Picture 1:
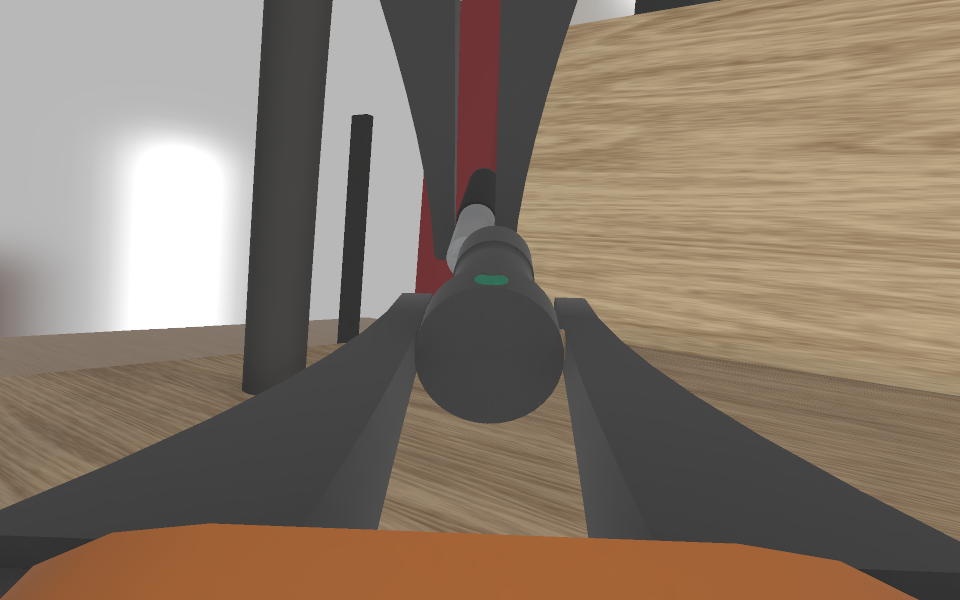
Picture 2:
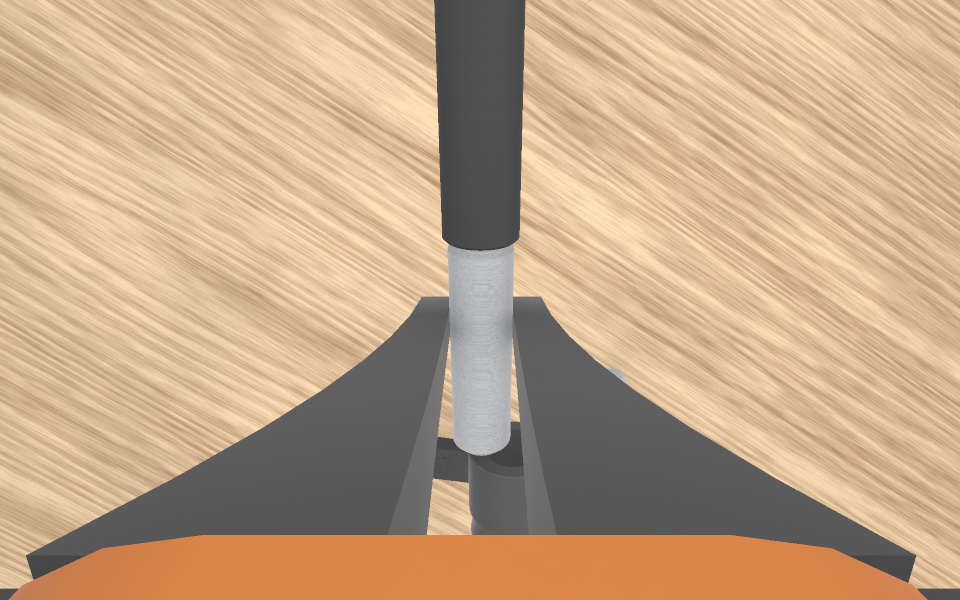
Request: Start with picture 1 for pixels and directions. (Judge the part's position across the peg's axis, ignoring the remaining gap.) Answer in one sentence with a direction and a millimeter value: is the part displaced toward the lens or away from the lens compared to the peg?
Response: It is displaced 1.0 mm toward the lens.
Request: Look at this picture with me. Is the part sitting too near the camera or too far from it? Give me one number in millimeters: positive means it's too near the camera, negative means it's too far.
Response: +1.0 mm
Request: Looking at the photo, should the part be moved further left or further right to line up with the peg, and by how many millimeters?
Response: Further left, 7.2 mm
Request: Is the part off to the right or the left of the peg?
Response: It's off to the right.
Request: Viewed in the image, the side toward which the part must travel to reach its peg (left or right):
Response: Left
